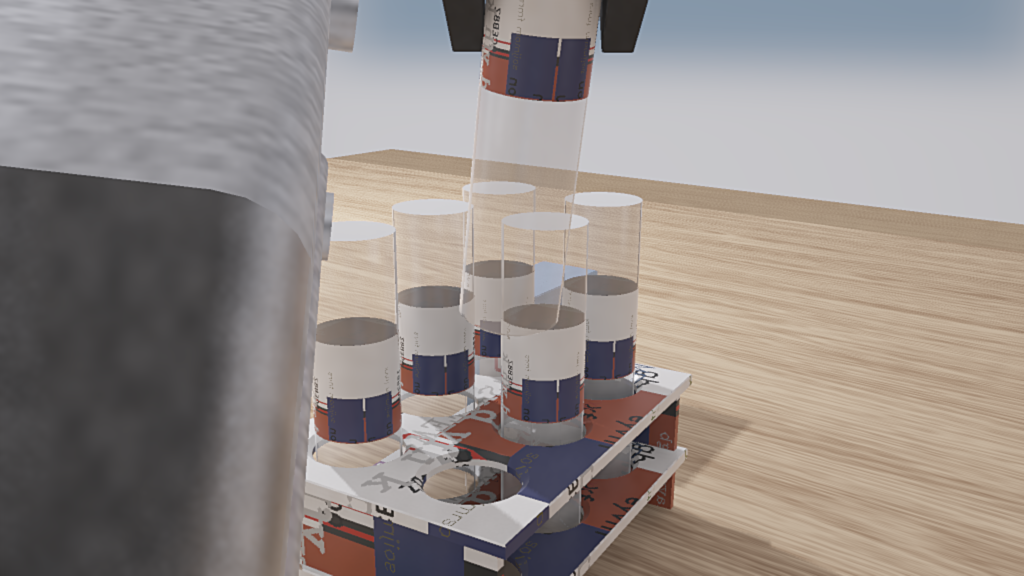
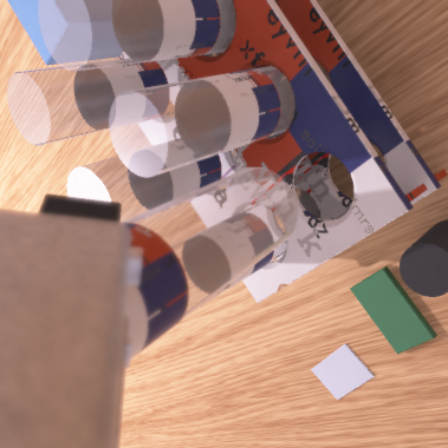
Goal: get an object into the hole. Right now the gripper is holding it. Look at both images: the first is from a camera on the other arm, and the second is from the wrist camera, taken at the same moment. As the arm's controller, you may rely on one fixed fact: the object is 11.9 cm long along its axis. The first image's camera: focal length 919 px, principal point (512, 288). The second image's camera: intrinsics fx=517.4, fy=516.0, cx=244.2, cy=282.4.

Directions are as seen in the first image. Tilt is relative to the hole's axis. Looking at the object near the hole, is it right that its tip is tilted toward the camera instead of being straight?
No
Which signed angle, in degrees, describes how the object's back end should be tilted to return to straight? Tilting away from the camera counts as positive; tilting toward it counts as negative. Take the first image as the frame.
+7.7°
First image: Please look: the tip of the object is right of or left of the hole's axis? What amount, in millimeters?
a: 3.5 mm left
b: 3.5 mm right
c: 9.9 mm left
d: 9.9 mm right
d
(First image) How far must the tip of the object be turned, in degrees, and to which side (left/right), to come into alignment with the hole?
5.4 degrees, right
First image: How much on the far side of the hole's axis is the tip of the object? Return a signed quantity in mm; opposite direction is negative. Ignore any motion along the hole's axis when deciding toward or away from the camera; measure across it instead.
-4.1
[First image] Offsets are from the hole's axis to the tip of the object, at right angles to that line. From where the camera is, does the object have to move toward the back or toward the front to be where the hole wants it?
back
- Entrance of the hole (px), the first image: (472, 476)
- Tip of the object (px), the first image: (508, 315)
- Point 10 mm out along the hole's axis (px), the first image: (472, 443)
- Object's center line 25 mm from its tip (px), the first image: (518, 226)
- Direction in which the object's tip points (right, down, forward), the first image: [-0.10, 0.91, 0.40]
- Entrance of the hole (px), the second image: (319, 189)
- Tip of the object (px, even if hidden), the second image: (260, 207)
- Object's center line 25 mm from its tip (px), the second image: (219, 231)
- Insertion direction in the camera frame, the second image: [0.60, -0.39, 0.69]
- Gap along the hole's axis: 48.6 mm
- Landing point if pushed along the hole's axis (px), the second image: (335, 170)
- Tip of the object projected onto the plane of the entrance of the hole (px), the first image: (507, 482)
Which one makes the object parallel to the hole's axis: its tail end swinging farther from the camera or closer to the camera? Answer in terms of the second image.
Farther
